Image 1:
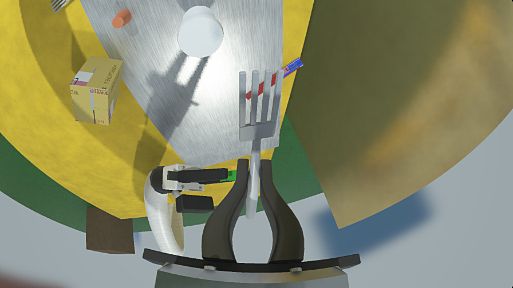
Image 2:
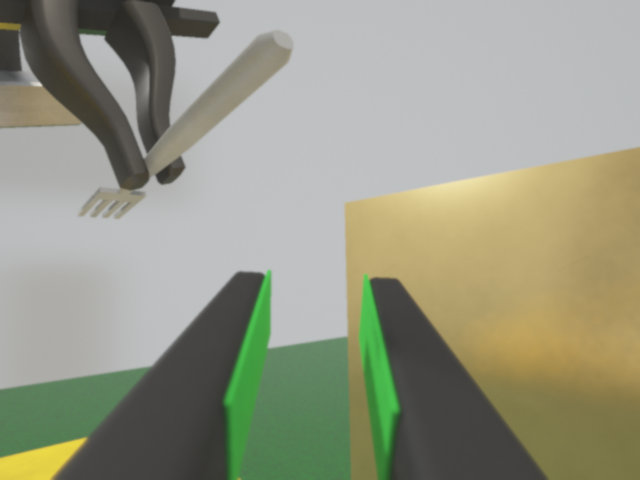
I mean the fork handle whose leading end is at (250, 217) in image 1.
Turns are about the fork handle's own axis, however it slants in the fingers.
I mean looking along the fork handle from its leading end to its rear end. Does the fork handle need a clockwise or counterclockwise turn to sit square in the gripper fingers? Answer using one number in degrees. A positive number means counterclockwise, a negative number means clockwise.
+17

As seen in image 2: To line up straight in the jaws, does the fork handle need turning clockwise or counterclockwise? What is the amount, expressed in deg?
counterclockwise, 17°

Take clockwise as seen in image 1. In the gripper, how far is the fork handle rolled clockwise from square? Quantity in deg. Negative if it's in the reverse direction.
-17

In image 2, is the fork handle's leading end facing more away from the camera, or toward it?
toward

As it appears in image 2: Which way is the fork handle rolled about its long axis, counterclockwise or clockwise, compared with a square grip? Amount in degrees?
clockwise, 17°
